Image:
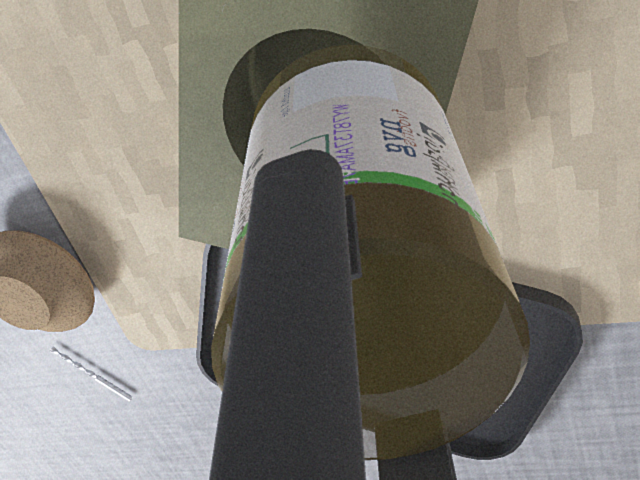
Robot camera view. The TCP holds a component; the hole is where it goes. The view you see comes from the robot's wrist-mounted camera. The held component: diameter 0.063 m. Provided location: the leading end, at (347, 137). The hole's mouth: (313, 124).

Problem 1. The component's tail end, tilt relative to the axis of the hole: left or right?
Right

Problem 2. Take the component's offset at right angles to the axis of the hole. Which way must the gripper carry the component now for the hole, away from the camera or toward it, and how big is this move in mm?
Away from the camera, 11.5 mm.

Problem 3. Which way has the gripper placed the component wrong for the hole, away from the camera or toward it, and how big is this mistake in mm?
Toward the camera, 11.5 mm.
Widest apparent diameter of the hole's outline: 191 px
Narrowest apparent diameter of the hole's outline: 170 px
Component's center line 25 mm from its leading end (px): (351, 176)
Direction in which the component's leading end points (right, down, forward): [0.00, -0.59, 0.81]
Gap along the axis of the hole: 20.7 mm
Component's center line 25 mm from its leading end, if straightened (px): (334, 174)
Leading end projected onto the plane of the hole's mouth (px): (356, 111)
